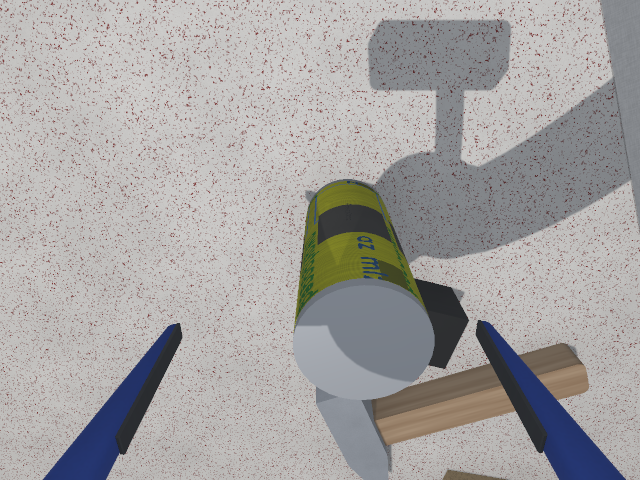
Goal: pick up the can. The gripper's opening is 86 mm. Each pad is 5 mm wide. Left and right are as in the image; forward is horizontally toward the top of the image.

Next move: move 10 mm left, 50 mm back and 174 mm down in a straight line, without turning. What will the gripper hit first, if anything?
The can
